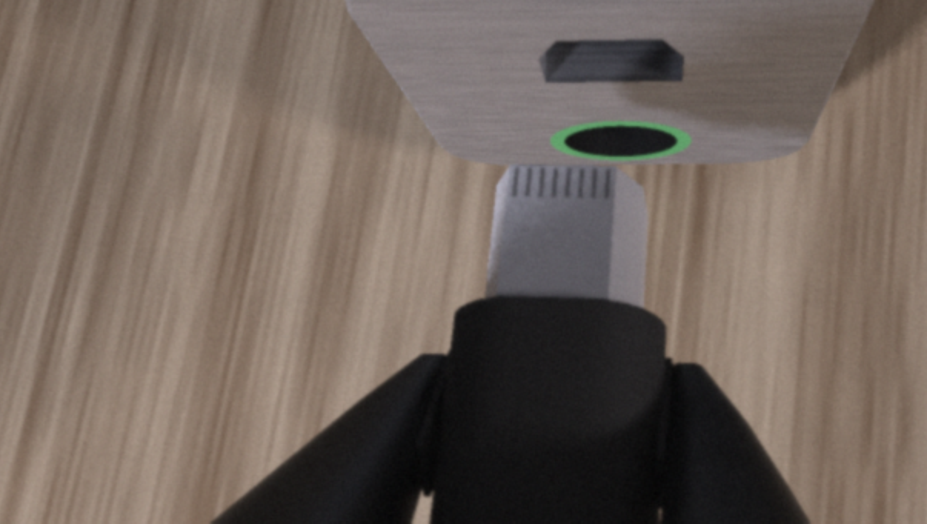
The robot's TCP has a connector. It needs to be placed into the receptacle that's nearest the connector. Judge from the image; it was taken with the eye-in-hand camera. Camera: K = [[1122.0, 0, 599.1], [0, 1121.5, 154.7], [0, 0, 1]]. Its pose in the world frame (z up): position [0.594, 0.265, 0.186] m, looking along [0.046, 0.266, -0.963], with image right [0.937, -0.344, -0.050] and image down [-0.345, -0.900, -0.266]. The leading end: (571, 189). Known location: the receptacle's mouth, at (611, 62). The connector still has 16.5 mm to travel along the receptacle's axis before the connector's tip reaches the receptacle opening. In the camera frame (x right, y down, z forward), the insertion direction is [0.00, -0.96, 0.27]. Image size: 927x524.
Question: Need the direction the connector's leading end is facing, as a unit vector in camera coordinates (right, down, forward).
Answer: [0.06, -0.91, 0.41]

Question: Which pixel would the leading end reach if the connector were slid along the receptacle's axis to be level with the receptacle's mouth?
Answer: (572, 56)

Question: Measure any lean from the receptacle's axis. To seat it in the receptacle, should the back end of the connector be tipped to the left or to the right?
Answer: right

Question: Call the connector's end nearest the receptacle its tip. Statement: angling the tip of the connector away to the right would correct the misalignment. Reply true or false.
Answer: false

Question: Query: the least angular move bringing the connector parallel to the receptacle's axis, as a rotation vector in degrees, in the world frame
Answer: [9, -3, 3]

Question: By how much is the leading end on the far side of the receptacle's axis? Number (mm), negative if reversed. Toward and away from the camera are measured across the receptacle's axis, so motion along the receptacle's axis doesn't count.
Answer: -2.0

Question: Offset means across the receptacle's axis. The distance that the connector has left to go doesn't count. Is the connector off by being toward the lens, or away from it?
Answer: Toward the lens, 2.0 mm.

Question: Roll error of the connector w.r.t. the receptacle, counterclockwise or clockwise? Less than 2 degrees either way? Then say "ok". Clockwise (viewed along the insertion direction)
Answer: Counterclockwise

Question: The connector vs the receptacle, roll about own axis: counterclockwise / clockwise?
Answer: Counterclockwise

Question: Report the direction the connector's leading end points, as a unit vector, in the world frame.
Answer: [0.39, 0.91, -0.16]

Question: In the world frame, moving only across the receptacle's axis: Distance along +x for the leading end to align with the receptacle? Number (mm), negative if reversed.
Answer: 4.3

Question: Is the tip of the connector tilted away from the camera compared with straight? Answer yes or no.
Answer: yes

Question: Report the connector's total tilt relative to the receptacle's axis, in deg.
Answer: 9.7
